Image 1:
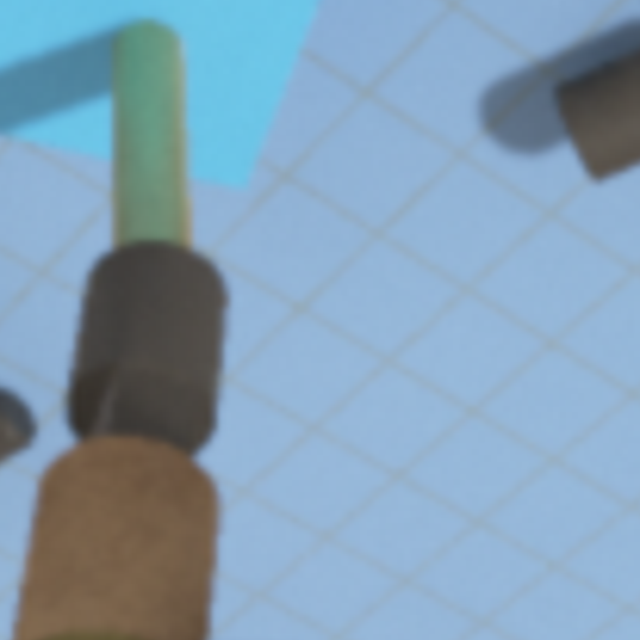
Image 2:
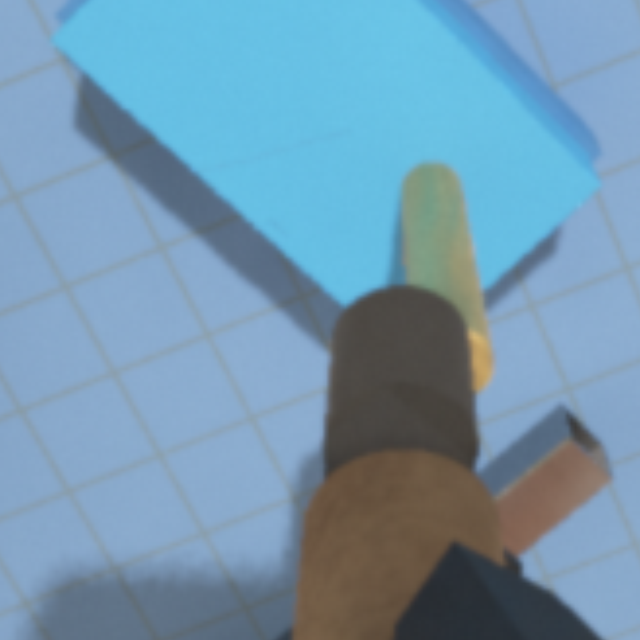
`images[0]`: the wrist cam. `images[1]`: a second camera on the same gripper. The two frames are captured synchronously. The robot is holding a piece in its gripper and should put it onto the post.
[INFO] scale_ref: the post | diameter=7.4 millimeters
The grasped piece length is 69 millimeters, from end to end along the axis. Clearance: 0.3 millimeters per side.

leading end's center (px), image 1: [156, 293]
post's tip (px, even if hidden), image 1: [153, 337]
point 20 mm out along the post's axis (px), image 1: [157, 499]
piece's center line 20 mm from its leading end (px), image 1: [134, 461]
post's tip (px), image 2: [453, 368]
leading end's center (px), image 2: [400, 343]
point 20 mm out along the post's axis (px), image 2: [468, 493]
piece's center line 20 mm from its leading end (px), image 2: [401, 491]
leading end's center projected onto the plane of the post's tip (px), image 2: [400, 339]
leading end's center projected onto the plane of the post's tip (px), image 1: [156, 287]

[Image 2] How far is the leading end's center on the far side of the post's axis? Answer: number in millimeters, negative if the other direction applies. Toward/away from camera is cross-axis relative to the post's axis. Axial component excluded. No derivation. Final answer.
-3.3

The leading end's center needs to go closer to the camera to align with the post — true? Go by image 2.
no

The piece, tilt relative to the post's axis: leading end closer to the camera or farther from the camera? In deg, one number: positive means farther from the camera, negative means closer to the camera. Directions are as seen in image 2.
-6

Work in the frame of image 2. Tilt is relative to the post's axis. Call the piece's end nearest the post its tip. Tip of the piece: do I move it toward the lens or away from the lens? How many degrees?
Away from the lens, 6°

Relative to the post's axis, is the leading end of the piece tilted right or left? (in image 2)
right

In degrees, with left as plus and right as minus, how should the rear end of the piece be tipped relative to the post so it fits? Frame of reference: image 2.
-2°
